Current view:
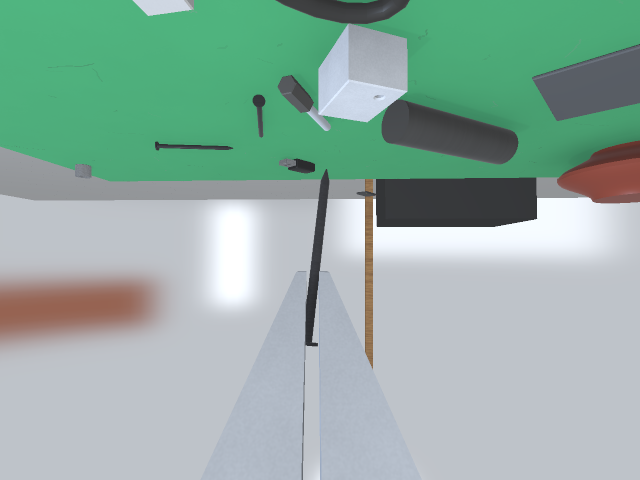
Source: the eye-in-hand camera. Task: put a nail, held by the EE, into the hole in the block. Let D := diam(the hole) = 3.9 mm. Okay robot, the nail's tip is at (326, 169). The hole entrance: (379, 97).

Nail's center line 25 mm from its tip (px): (319, 232)
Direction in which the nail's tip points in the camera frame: [0.11, -0.96, 0.26]
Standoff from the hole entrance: 37.9 mm
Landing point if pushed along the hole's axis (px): (326, 70)
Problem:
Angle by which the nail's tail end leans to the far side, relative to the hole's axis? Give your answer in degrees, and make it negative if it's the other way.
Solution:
-13
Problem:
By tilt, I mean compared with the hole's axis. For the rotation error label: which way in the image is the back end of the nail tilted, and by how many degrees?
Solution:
Left, 5°
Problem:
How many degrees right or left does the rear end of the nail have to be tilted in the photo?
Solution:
5° right.
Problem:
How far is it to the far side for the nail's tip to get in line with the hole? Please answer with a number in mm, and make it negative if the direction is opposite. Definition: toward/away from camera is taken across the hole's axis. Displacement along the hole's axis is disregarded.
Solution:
24.5
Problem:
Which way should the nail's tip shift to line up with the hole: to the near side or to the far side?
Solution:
Far side
